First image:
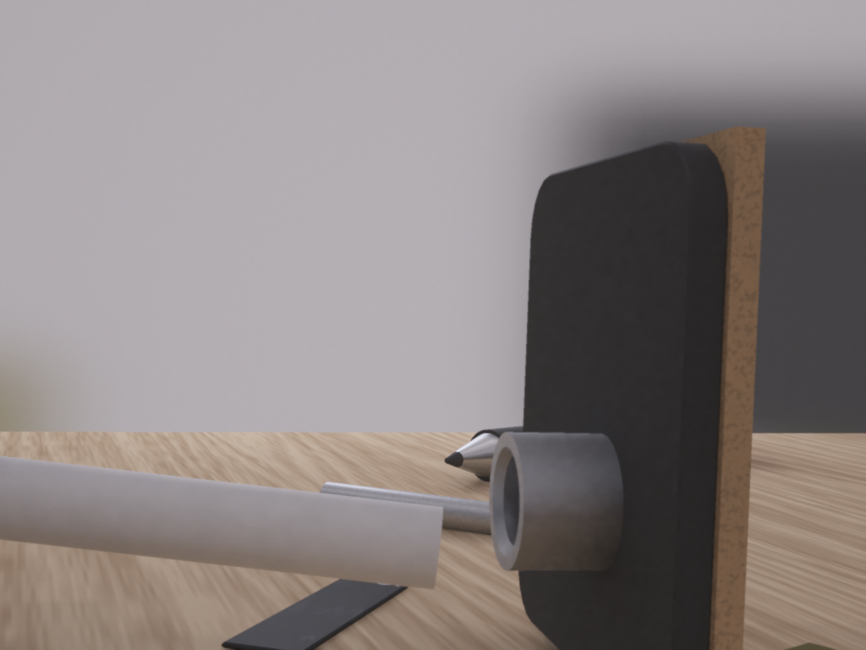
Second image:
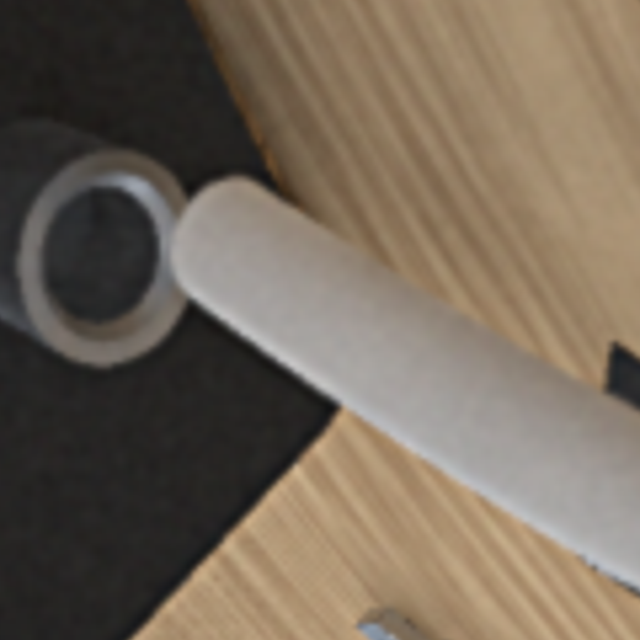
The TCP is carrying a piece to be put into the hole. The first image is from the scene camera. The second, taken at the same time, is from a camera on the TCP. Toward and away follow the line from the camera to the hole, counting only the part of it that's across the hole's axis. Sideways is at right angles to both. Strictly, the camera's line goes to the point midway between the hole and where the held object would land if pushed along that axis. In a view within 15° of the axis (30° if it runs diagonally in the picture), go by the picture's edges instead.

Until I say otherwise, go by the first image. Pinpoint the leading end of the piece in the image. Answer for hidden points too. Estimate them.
(438, 548)

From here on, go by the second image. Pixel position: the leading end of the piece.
(223, 239)

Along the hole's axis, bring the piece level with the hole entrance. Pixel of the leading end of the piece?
(163, 215)

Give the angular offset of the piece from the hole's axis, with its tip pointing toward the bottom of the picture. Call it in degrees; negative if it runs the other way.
-9.6

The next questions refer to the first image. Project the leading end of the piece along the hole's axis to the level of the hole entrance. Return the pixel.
(503, 548)

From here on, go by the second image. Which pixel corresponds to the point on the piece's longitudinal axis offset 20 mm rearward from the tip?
(362, 333)

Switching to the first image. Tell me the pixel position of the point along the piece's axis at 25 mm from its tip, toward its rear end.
(277, 529)

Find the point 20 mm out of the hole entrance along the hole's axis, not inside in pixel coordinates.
(378, 500)

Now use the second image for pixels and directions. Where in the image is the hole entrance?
(111, 258)

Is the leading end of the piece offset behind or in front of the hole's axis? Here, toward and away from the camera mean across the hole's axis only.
Behind

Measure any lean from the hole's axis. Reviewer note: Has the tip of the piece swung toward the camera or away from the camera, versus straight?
The tip has swung 6.7° toward the camera.

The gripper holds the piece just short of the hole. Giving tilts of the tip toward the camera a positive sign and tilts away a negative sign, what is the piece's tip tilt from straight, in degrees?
+6.7°

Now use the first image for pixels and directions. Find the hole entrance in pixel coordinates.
(505, 500)

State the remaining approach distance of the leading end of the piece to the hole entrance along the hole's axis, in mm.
10.3 mm
